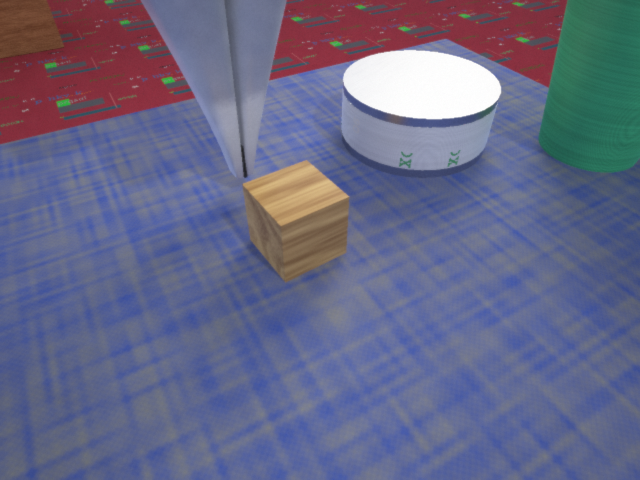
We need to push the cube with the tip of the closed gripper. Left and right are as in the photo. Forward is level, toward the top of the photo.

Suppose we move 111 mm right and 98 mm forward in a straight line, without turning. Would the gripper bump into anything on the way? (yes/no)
yes
